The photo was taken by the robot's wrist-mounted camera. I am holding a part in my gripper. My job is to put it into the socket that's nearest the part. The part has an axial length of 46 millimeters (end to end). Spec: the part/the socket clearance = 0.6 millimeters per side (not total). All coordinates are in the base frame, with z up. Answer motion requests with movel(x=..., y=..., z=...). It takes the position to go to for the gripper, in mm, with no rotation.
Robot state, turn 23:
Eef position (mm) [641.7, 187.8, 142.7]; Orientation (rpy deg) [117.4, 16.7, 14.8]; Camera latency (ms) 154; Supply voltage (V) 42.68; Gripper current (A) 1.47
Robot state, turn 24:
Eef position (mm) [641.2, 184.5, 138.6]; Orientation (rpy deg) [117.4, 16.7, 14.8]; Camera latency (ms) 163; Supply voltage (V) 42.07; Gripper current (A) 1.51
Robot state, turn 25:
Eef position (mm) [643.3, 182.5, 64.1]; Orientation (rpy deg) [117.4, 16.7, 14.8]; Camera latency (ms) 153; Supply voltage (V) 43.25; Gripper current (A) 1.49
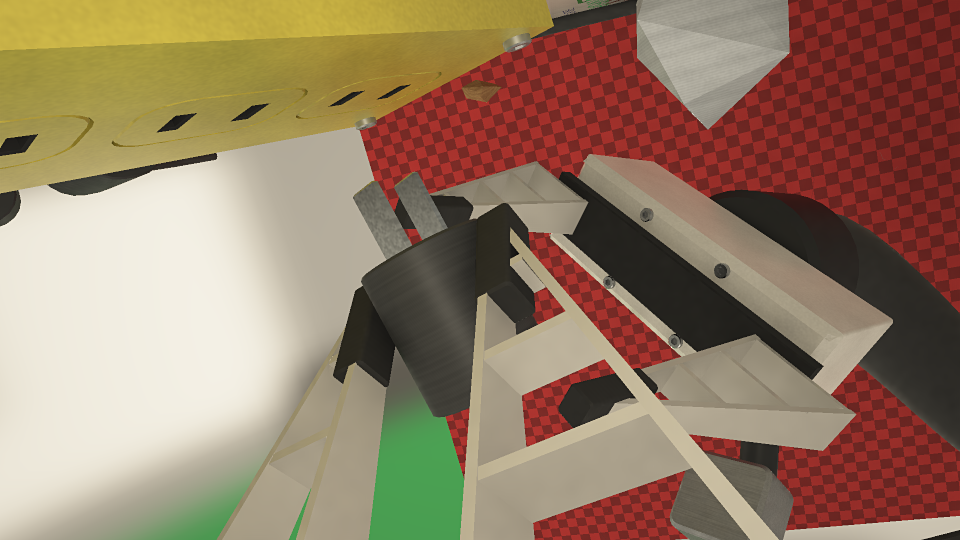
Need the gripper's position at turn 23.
[641.7, 187.8, 142.7]
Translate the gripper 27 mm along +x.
movel(x=670.3, y=182.5, z=64.1)
